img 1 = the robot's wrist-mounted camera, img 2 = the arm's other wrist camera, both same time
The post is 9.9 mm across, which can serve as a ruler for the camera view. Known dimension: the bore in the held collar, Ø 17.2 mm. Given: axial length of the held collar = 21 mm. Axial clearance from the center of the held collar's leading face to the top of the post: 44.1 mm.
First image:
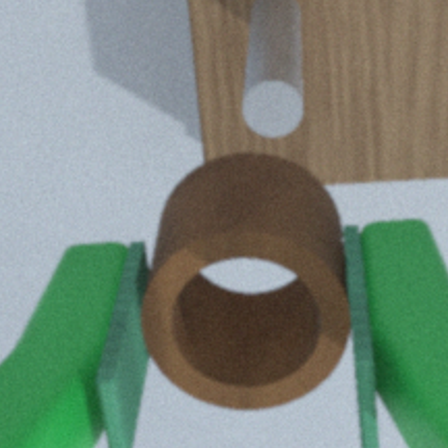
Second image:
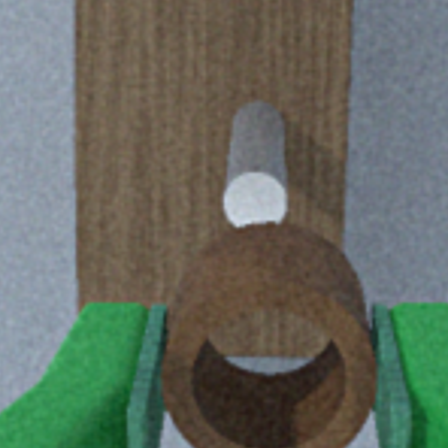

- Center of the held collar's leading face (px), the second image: (269,311)
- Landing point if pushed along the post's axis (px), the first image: (258,106)
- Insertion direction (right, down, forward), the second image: [0.00, -0.22, 0.98]
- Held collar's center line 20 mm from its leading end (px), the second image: (269,377)
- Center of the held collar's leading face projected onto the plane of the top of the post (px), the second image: (270,206)
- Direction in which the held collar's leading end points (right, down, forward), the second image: [0.00, -0.22, 0.98]
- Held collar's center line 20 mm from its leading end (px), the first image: (246,319)
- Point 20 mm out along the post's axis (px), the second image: (253,243)
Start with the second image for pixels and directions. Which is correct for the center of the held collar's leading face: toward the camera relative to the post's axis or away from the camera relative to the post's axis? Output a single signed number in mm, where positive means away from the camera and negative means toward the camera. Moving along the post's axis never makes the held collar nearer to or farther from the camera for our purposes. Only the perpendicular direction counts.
0.7
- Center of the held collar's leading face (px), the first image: (250,235)
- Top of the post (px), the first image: (272,109)
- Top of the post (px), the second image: (255,202)
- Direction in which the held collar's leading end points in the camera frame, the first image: [0.02, -0.44, 0.90]
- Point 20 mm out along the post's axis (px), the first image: (271,160)
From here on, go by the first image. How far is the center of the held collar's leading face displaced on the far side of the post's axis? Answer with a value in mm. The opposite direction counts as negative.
-0.4
